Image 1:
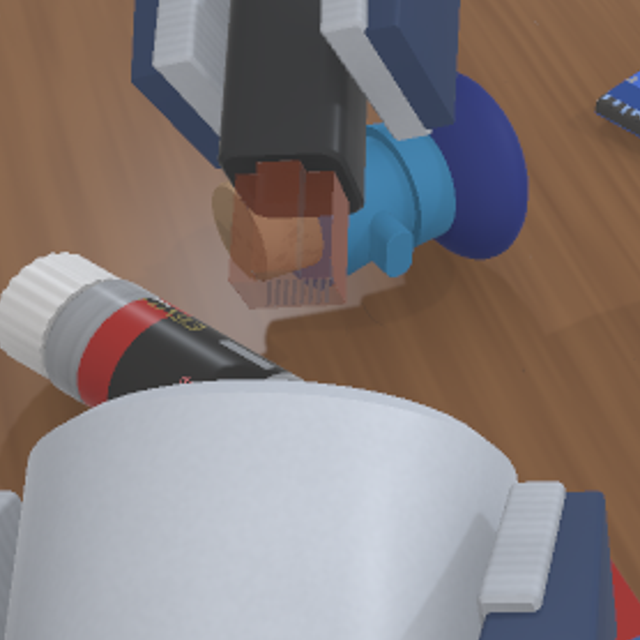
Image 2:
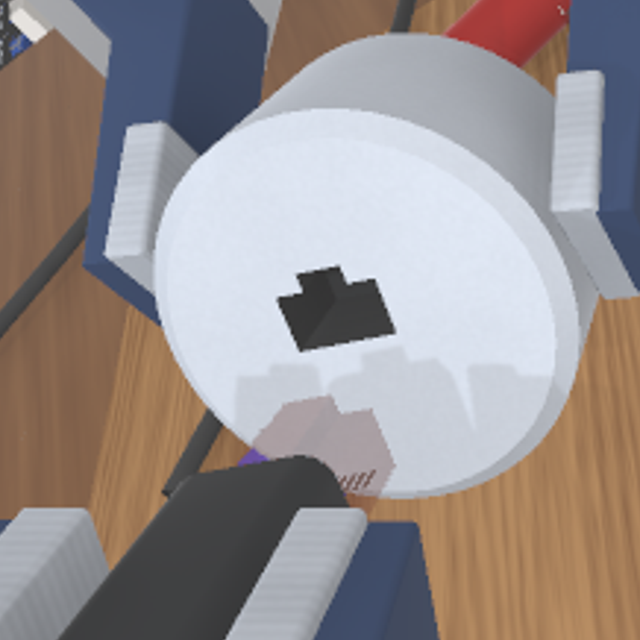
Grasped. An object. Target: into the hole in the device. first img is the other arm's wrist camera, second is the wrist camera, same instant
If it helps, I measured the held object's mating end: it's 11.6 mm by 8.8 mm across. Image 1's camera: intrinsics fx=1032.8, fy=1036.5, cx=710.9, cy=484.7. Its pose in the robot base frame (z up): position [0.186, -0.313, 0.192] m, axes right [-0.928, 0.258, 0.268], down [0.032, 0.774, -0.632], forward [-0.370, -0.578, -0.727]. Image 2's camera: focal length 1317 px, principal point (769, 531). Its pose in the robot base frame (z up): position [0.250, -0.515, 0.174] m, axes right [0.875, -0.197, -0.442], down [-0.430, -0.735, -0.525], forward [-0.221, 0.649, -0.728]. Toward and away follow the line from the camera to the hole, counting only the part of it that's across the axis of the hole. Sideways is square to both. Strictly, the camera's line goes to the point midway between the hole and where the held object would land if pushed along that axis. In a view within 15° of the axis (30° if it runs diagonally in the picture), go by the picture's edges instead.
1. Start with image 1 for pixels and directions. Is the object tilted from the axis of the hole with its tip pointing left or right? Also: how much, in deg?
Left, 0.3 degrees
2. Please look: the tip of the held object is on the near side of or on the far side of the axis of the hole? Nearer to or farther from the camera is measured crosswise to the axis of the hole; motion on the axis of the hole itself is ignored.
Far side
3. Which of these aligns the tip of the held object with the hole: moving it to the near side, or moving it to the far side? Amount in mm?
Near side, 5.8 mm
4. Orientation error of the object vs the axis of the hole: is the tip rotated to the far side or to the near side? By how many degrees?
Far side, 1.2 degrees
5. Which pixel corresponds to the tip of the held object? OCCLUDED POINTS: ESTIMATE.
(288, 294)
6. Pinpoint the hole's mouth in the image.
(308, 458)
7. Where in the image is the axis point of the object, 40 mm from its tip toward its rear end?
(301, 25)
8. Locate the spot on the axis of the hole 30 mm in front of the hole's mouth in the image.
(316, 222)
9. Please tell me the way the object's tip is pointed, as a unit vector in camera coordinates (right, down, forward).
[0.09, 0.94, -0.32]
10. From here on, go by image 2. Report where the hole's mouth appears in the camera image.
(336, 315)
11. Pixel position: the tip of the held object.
(330, 446)
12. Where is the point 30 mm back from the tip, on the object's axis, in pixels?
(216, 626)
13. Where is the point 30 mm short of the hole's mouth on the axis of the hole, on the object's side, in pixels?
(245, 448)
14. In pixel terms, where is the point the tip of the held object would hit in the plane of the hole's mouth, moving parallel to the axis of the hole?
(388, 344)
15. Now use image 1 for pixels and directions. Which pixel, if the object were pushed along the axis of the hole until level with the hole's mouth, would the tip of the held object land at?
(280, 476)
